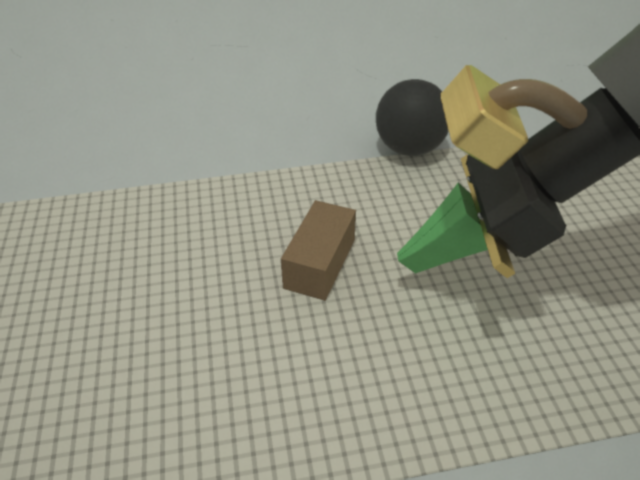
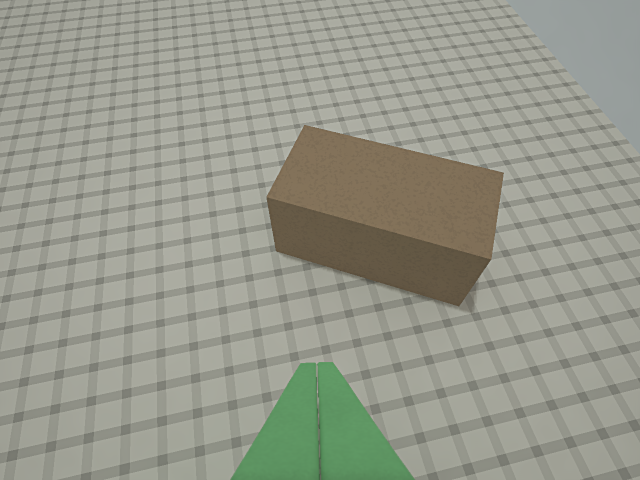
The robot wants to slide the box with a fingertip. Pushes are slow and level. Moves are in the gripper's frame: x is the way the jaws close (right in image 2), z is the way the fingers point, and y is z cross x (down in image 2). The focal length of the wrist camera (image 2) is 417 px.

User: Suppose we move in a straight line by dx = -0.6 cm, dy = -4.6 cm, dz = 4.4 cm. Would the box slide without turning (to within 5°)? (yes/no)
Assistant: no

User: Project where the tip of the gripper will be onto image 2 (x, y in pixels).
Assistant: (292, 187)

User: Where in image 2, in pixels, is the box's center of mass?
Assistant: (381, 214)

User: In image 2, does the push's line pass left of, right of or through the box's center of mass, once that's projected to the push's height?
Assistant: Left of it

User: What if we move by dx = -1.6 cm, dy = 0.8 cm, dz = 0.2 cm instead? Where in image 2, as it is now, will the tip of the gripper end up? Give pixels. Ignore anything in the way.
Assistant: (250, 424)

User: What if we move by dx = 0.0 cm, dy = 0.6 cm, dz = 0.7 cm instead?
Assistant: (317, 402)

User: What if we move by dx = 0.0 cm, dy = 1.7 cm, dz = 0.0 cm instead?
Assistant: (319, 459)
